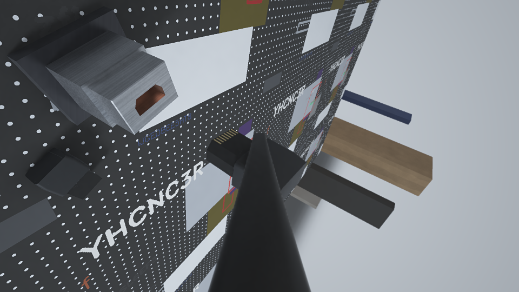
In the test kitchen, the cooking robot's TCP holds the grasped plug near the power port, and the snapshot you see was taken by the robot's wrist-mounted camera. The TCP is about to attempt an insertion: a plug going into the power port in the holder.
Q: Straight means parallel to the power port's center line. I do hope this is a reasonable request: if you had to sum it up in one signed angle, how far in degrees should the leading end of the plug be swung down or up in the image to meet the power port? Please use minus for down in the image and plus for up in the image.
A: -3°
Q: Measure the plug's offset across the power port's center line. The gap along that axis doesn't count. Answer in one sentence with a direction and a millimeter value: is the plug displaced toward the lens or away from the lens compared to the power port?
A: It is displaced 4 mm toward the lens.
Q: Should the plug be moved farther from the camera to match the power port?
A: Yes
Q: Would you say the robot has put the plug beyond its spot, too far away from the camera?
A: No
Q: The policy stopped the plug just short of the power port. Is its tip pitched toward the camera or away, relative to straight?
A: Its tip is pitched away from the camera.
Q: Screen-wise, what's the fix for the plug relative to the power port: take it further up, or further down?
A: Take it further up on the screen.
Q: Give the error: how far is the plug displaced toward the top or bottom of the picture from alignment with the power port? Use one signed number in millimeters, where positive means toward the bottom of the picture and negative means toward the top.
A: +2 mm
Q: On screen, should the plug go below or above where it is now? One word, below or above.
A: above
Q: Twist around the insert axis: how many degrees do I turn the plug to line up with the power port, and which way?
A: 20°, counterclockwise
